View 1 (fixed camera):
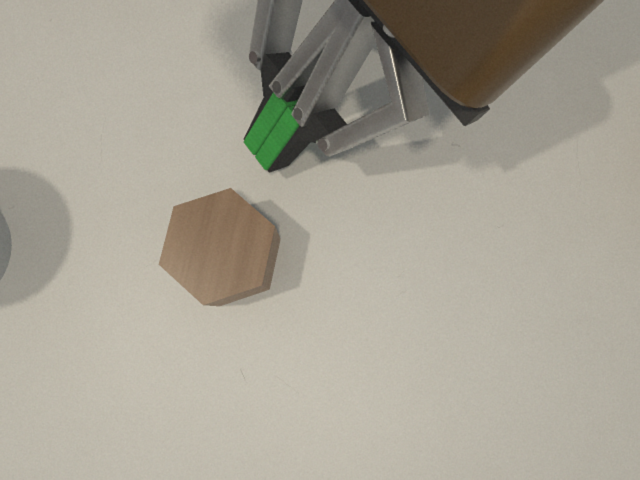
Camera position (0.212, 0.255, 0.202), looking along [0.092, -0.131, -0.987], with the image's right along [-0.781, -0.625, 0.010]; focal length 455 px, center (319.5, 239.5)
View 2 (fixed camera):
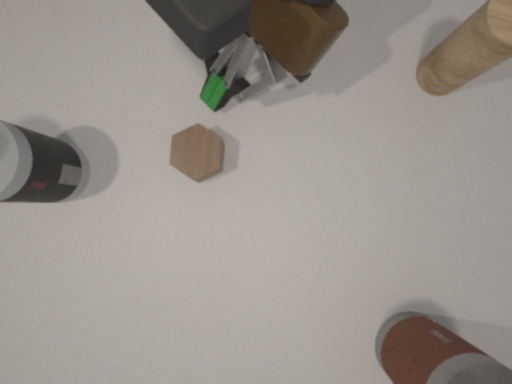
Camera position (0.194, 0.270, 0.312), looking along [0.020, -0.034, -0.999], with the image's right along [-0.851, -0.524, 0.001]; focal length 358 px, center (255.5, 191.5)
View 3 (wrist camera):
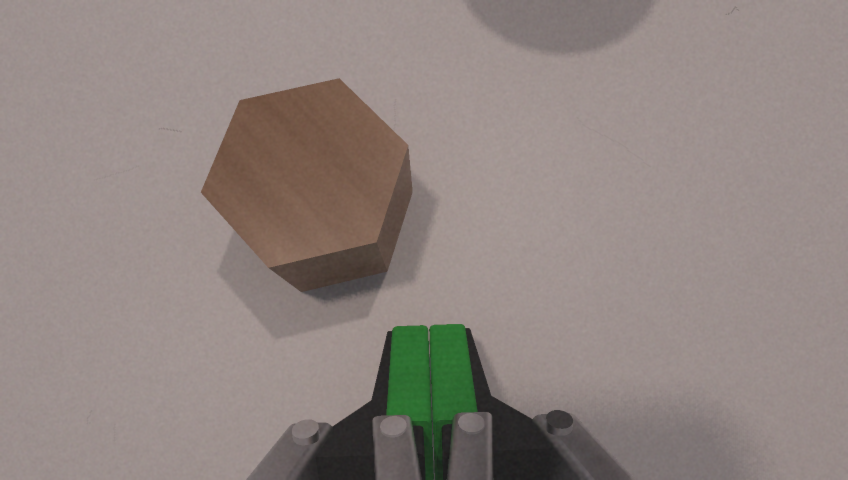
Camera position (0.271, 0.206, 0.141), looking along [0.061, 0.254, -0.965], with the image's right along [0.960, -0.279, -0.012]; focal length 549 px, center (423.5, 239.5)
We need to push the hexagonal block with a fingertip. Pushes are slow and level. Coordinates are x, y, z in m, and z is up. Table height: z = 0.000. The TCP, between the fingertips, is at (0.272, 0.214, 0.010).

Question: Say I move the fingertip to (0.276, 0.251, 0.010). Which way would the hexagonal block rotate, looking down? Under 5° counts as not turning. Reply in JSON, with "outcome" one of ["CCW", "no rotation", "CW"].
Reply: {"outcome": "CCW"}
